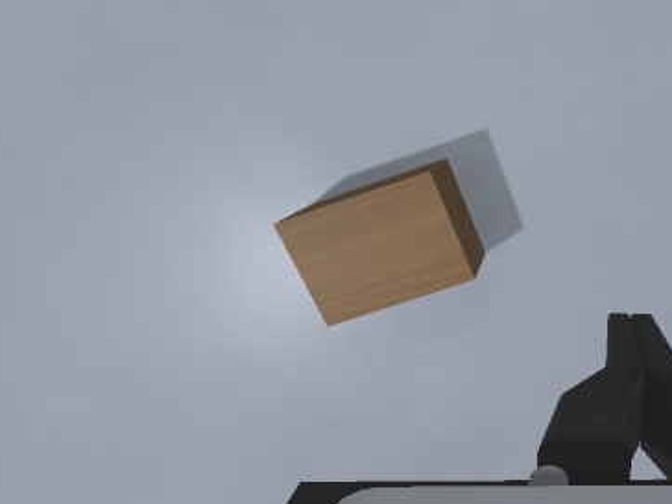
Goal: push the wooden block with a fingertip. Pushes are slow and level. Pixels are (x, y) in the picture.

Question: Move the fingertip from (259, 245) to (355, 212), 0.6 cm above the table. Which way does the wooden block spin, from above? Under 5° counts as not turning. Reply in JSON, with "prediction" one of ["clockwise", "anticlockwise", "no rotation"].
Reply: {"prediction": "clockwise"}
